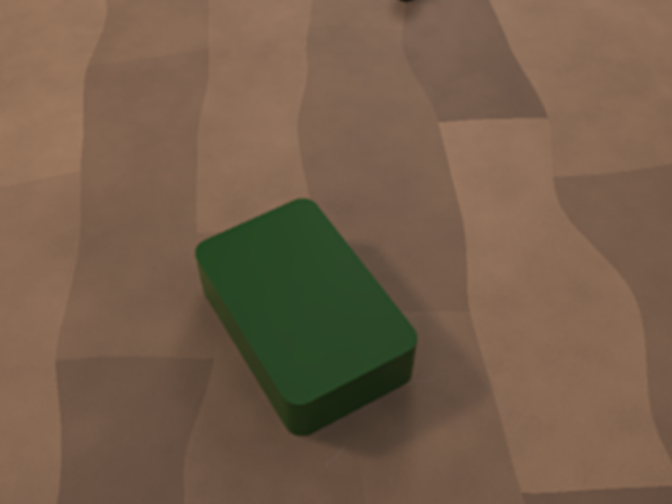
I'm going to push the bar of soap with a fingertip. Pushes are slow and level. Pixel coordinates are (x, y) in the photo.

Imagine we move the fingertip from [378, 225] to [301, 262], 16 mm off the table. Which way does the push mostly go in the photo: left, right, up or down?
left

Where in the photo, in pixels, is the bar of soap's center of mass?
[302, 310]

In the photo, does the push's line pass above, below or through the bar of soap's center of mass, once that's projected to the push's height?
Above it

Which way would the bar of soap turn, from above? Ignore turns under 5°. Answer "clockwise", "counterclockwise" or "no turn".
counterclockwise
